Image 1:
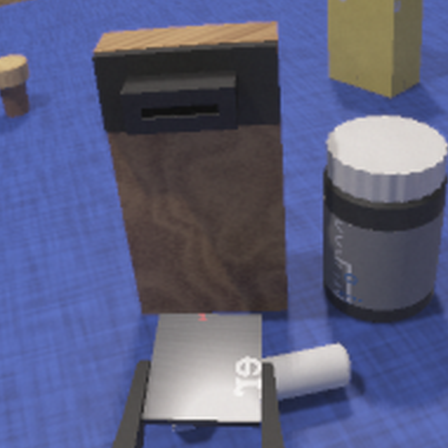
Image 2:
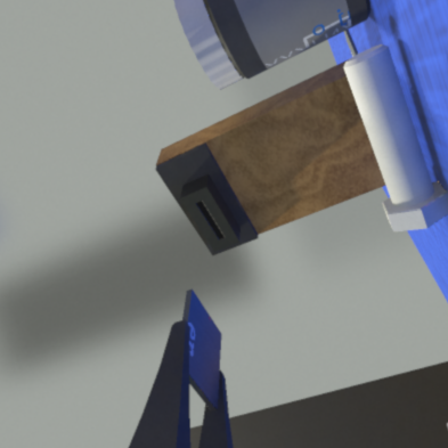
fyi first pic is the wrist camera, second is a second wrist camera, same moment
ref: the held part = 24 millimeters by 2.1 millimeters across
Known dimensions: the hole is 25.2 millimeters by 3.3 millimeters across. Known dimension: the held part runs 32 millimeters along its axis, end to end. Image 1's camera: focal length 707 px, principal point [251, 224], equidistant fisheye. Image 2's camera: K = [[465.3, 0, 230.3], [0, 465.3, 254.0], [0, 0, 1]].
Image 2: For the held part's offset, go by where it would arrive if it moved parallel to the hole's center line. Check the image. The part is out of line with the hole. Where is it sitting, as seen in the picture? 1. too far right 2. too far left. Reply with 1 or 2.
1
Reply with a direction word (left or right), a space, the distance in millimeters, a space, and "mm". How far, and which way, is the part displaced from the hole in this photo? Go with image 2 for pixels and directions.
right 2 mm
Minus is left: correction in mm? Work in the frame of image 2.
-2 mm
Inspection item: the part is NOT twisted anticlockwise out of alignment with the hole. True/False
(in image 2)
True
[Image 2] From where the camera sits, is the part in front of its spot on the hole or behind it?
in front
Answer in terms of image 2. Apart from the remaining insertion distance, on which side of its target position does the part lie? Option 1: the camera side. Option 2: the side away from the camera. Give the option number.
1
